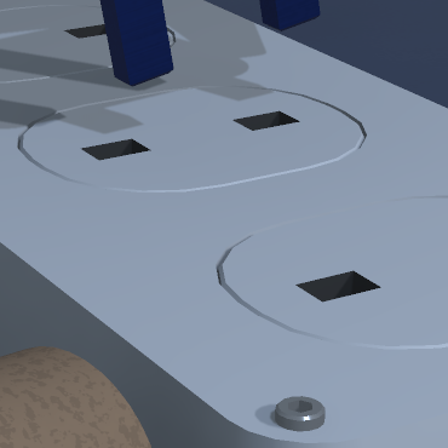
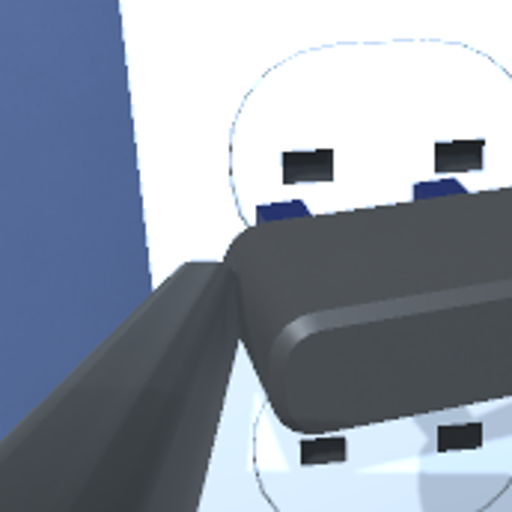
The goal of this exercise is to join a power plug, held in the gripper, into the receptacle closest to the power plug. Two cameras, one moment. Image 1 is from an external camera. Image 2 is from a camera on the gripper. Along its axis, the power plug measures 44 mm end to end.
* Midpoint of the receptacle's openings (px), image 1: (192, 134)
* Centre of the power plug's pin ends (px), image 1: (219, 49)
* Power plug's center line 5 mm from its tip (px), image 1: (213, 11)
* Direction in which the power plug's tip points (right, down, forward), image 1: [0.16, 0.87, 0.47]
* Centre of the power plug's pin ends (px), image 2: (357, 203)
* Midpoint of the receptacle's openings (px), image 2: (384, 161)
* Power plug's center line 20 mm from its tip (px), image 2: (402, 262)
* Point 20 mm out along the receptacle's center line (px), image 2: (404, 215)
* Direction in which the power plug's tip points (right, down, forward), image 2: [-0.34, -0.41, 0.84]
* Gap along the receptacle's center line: 0.0099 m
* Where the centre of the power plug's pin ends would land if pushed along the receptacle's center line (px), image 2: (349, 176)
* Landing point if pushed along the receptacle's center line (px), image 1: (219, 123)
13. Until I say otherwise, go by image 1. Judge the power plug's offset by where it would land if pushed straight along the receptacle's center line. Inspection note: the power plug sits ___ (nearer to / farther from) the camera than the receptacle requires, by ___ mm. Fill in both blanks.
Farther from, 4.3 mm
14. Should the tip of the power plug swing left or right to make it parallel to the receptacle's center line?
Left
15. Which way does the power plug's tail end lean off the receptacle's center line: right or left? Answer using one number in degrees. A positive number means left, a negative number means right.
9
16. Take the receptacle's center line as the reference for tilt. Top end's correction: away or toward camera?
away
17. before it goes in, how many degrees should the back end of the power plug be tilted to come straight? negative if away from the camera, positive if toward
-5°
